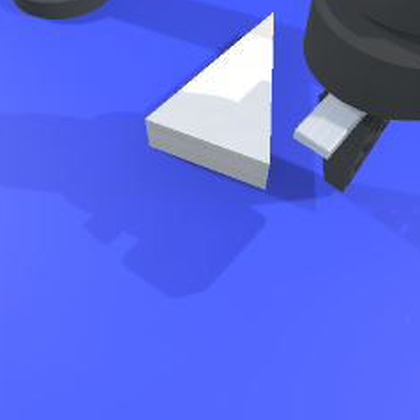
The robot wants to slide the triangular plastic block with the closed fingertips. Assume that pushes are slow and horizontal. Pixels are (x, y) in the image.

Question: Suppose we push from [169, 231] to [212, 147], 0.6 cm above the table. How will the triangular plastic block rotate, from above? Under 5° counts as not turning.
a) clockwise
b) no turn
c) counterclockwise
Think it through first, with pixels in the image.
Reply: In the image, it goes mostly up.
The center of mass is at [230, 105]. Projected to the push's height, it's at [230, 113].
The push's line passes through the center of mass.
Pushing up, through the center of mass, slides it with almost no turn.
Answer: b
